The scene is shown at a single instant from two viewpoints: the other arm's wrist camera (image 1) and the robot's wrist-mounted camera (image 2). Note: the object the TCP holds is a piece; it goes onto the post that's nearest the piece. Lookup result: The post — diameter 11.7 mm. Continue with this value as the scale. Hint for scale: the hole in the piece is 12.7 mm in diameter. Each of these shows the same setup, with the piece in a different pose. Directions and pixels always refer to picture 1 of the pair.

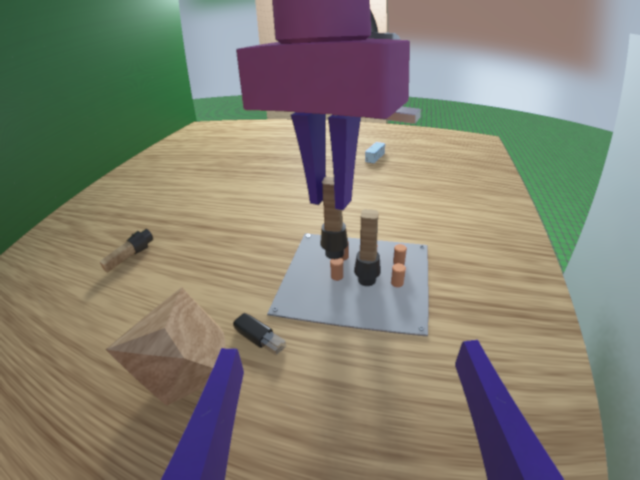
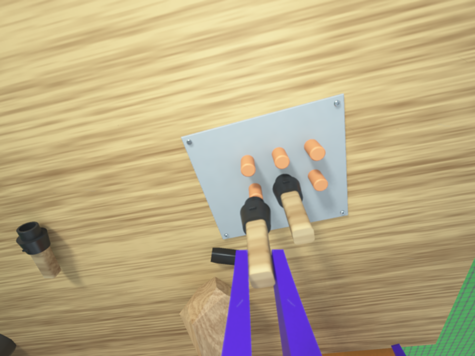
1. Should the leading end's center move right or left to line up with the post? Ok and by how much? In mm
Right, 1.6 mm
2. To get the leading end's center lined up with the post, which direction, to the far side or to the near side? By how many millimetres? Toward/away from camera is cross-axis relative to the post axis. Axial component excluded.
Near side, 1.0 mm
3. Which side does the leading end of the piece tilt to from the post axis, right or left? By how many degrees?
0 degrees
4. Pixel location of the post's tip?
x=336, y=260

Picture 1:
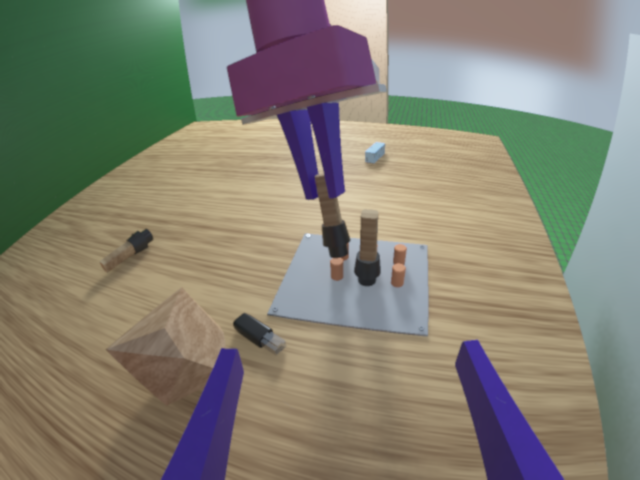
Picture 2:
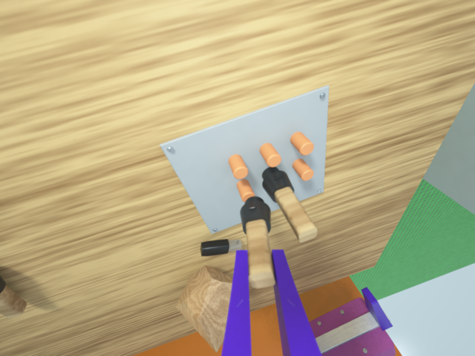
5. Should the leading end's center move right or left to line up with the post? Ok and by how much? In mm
Left, 2.2 mm
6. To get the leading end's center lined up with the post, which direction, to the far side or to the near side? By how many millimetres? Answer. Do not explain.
Far side, 1.4 mm
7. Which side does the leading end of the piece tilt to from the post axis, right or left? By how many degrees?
Right, 9 degrees
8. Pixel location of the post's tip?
x=336, y=260

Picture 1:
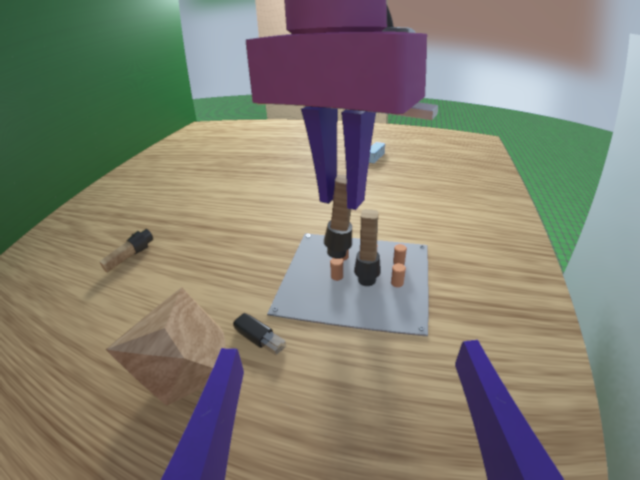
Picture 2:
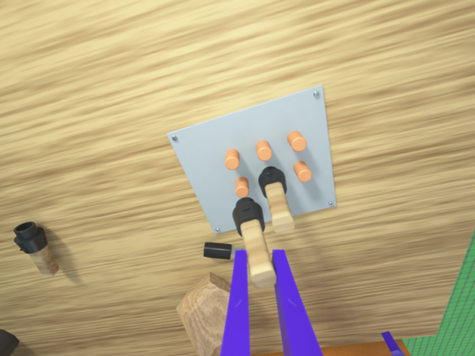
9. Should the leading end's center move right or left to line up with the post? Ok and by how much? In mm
Left, 0.1 mm
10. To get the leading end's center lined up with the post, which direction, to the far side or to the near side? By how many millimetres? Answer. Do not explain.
Far side, 4.9 mm
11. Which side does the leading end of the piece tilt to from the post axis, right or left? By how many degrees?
Left, 7 degrees
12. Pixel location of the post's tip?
x=336, y=260

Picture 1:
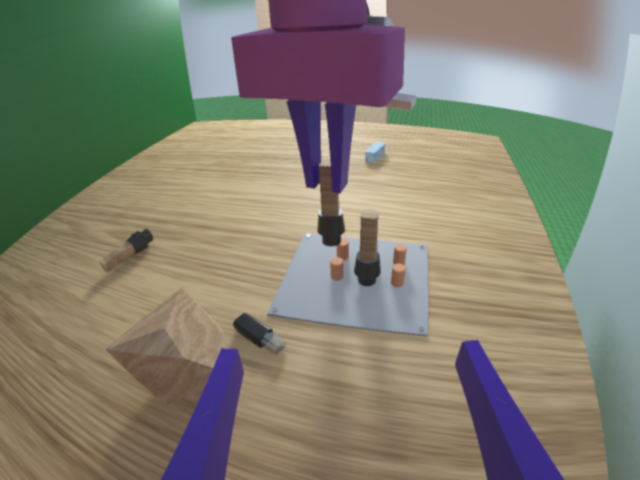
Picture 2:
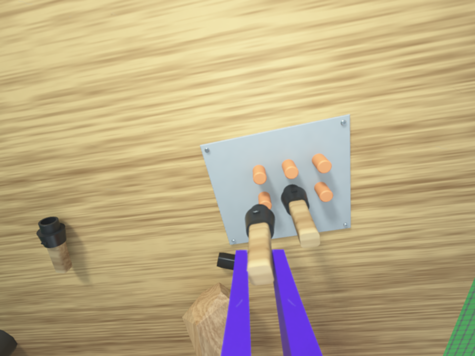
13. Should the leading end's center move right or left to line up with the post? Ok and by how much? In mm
Right, 3.6 mm
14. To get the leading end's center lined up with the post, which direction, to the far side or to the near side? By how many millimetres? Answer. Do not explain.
Near side, 6.3 mm
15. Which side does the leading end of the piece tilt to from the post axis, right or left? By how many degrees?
0 degrees
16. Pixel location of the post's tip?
x=336, y=260

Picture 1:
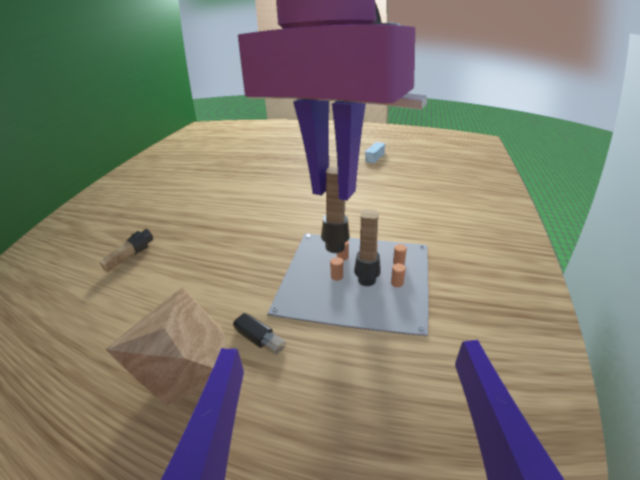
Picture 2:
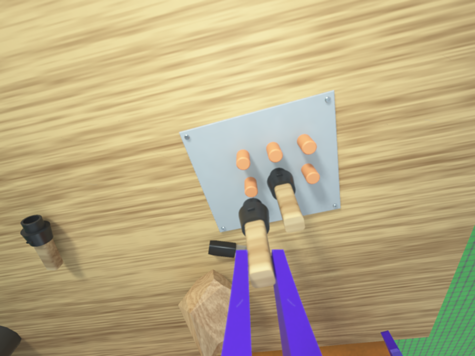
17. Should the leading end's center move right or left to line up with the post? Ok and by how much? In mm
Right, 1.0 mm
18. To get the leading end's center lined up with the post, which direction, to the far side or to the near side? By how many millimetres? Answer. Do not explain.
Far side, 2.7 mm
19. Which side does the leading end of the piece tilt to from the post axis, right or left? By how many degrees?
Left, 2 degrees
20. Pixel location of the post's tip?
x=336, y=260

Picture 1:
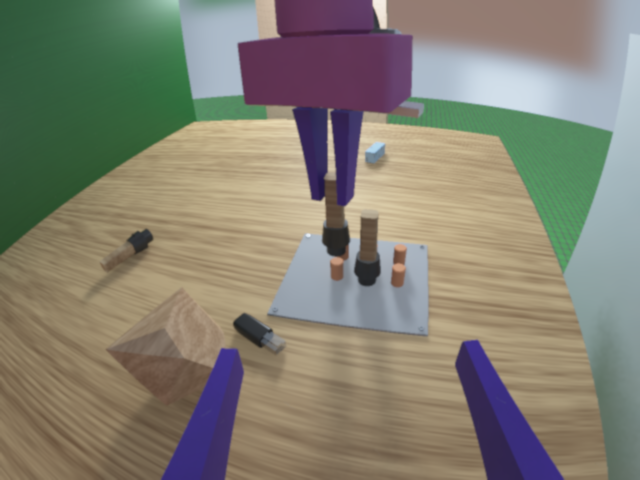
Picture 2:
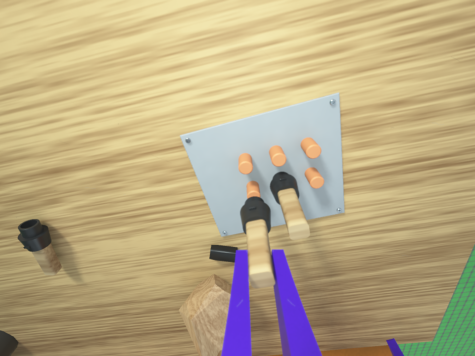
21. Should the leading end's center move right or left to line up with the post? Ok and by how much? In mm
0.0 mm
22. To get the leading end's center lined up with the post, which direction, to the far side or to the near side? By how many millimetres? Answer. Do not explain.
0.0 mm
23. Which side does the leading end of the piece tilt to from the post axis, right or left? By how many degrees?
0 degrees
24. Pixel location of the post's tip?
x=336, y=260
